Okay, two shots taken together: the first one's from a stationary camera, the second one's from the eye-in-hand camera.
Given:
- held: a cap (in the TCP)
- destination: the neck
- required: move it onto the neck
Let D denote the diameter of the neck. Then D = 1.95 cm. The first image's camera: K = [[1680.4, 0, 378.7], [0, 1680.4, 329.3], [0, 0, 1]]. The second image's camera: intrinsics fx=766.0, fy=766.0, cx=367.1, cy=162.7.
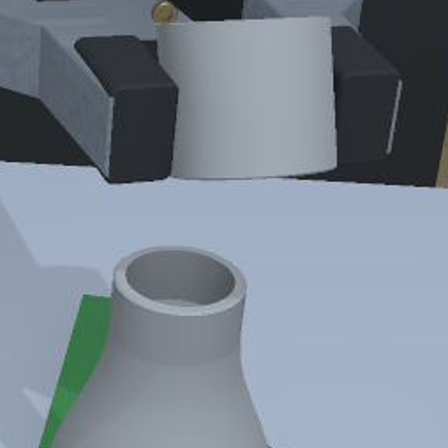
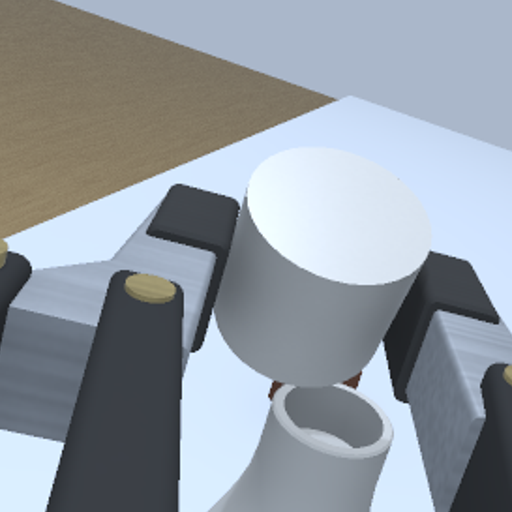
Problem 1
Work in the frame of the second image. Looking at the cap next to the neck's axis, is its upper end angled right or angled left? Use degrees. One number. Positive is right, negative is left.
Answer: 4
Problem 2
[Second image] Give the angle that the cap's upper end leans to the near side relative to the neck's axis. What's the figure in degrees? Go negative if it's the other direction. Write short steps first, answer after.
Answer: If it were straight, the cap would be seen about 64° from end-on
It's seen about 41° from end-on
Its upper end leans 64 - 41 = 23° to the near side, so its bottom points to the far side
Answer: 23
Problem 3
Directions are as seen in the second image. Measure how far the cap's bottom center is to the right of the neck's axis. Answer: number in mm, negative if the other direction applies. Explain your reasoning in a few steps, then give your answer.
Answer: Bottom at [298, 314], neck at [334, 413]
Gap along the axis ≈ 15.6 mm
Pushed straight on, it lands at [269, 406]
Its miss has a component of 64.2 px left
Scale that way ≈ 6.6 px/mm
Offset = 64.2 / 6.6 = 9.7 mm
Answer: -9.7
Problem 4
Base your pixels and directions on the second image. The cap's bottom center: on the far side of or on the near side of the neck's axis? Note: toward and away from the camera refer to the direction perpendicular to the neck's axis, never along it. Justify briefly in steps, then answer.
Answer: The second image: bottom at [298, 314], neck at [334, 413]
The first image: bottom at [252, 171], neck at [180, 277]
Let g be the gap along the axis, d the offset away from the second image's camera, and s the offset to the right in the second image
s ≈ -9.7 mm
In the second image it looks 11.2 mm out along the axis: 0.85 g + 0.52 d + 0.02 s = 11.2
In the first image it looks 16.4 mm out along the axis: 0.86 g - 0.5 d - 0.11 s = 16.4
Solving: g = 15.7 mm, d = -3.7 mm
Answer: near side
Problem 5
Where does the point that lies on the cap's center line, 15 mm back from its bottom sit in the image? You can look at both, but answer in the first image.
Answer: [246, 66]
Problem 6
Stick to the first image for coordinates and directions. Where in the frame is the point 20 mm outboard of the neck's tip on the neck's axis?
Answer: [193, 154]
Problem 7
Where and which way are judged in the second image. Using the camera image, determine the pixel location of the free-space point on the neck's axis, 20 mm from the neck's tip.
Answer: [373, 298]
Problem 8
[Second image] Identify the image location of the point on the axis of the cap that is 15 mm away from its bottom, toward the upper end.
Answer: [327, 243]
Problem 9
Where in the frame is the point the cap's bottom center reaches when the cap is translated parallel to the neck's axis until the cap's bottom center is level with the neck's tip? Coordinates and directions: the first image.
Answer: [240, 264]
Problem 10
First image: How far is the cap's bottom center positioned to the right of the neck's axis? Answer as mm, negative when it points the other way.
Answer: 8.6
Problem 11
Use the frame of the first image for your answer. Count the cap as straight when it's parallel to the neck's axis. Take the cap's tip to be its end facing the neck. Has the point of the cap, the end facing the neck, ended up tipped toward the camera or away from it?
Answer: Toward the camera
